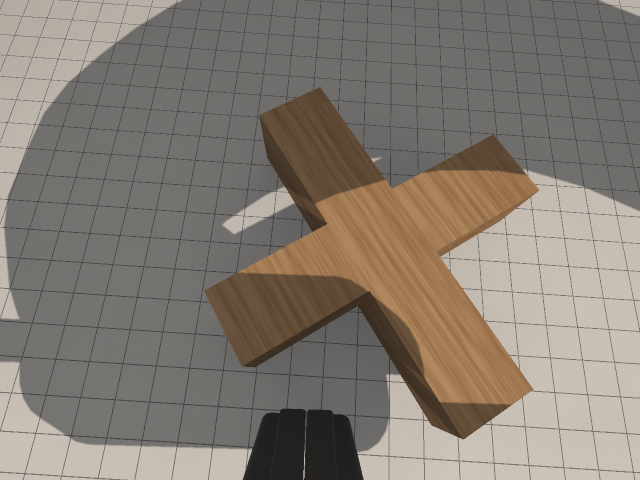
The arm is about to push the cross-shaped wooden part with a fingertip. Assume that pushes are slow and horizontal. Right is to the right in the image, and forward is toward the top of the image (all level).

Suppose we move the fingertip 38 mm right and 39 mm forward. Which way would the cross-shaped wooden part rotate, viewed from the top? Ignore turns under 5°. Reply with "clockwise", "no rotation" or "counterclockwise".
counterclockwise

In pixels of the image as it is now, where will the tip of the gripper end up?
(441, 286)

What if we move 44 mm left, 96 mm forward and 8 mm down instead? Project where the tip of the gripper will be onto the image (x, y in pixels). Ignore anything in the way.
(181, 128)

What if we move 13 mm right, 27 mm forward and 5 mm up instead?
(357, 329)
